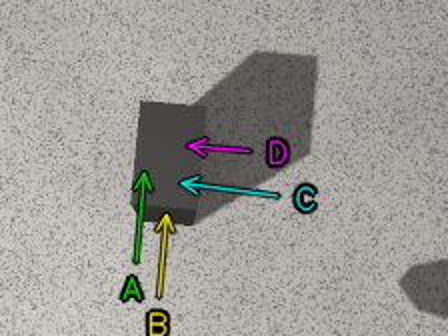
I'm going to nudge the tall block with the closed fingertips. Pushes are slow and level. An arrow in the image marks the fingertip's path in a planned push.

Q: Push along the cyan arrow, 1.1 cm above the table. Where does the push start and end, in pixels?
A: From (277, 195) to (182, 183)

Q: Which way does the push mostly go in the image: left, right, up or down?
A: left

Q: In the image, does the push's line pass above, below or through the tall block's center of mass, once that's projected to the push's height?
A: Through it

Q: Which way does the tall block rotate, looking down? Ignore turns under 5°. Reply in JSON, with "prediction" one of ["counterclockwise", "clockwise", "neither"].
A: {"prediction": "neither"}
